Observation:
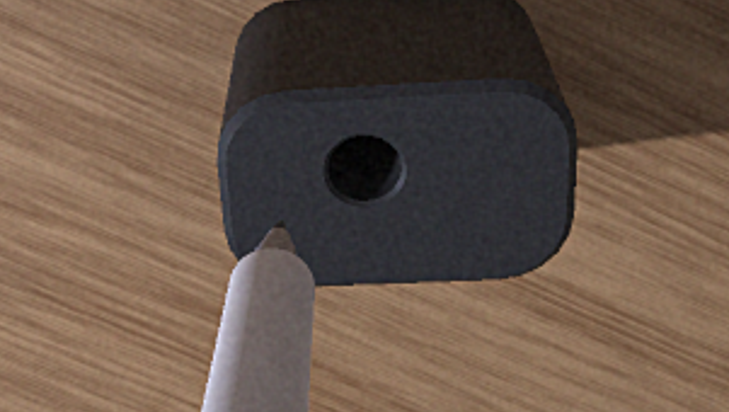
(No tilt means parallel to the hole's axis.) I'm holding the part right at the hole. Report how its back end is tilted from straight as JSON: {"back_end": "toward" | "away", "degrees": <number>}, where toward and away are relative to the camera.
{"back_end": "toward", "degrees": 8.2}
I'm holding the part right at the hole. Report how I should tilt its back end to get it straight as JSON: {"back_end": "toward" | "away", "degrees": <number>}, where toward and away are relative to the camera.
{"back_end": "away", "degrees": 8.2}
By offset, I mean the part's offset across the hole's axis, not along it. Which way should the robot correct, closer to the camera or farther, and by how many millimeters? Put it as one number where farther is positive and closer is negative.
+8.0 mm
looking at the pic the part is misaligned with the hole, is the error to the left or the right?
to the left
